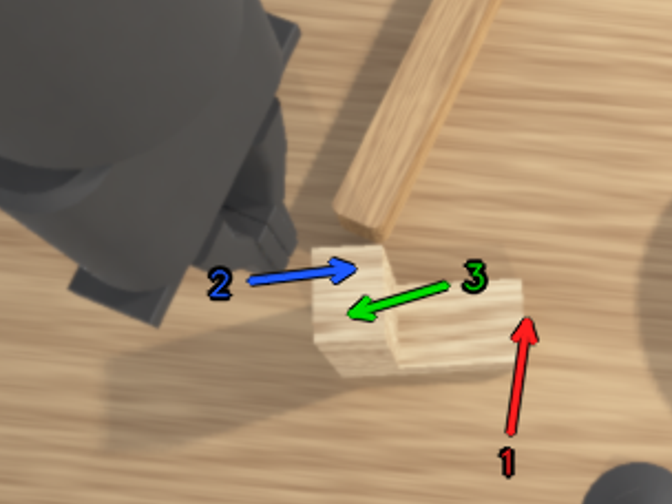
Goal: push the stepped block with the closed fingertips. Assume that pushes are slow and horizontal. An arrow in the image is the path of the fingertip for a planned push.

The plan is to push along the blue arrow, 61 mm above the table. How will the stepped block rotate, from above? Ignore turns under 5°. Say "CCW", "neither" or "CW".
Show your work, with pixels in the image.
The push goes from [251, 280] to [351, 268].
In the image, it goes mostly right.
The center of mass is at [393, 319]. Projected to the push's height, it's at [385, 301].
The push's line passes above the center of mass.
Pushing right, above the center of mass, turns it clockwise.
Answer: CW
